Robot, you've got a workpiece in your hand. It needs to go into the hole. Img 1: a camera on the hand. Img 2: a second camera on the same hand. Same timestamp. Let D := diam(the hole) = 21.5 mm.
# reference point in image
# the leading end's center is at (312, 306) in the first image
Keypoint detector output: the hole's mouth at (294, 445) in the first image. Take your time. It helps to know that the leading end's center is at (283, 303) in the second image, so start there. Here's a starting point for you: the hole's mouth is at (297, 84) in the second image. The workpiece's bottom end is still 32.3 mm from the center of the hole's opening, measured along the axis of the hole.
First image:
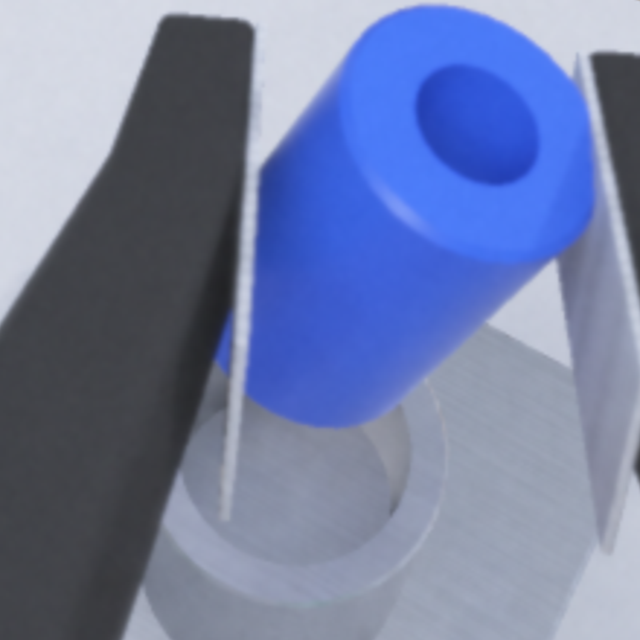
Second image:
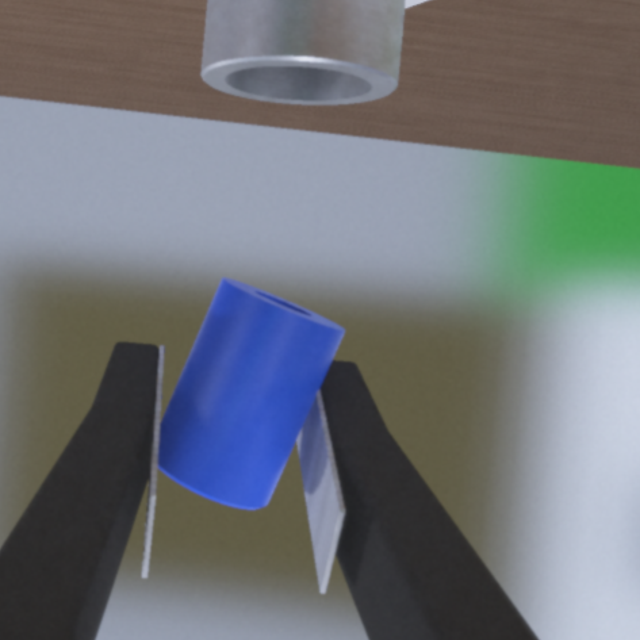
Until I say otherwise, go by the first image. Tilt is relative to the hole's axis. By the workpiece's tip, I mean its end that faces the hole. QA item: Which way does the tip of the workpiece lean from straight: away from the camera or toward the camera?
The tip leans 9° toward the camera.
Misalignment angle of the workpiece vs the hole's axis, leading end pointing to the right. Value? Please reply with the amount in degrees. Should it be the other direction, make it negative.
-16
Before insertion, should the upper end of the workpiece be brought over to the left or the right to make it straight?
left
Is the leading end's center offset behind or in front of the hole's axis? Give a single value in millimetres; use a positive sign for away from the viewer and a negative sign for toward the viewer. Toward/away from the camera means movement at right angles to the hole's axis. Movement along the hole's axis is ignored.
0.7
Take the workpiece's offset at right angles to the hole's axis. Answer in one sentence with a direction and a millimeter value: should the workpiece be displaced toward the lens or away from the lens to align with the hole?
It should be displaced 0.7 mm toward the lens.
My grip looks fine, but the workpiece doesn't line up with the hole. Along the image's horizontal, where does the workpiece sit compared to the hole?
To the left of it.
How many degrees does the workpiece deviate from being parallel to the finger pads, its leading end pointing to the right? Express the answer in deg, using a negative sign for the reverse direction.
-18
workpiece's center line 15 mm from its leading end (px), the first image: (391, 219)
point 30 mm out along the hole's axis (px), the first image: (321, 329)
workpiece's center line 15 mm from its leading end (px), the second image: (243, 394)
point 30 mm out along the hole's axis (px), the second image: (279, 287)
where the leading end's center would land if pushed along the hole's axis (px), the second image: (303, 86)
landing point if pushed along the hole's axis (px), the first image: (284, 435)
